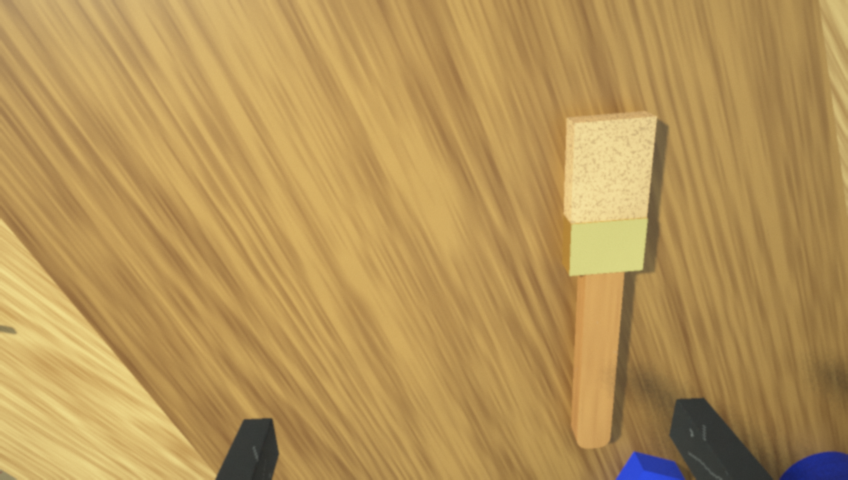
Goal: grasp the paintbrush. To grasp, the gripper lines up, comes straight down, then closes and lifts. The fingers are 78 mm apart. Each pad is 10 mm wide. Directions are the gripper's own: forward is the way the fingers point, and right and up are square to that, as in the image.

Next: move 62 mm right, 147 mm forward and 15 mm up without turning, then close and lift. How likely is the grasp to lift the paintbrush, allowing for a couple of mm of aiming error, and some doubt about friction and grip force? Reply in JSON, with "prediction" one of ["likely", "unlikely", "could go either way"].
{"prediction": "likely"}
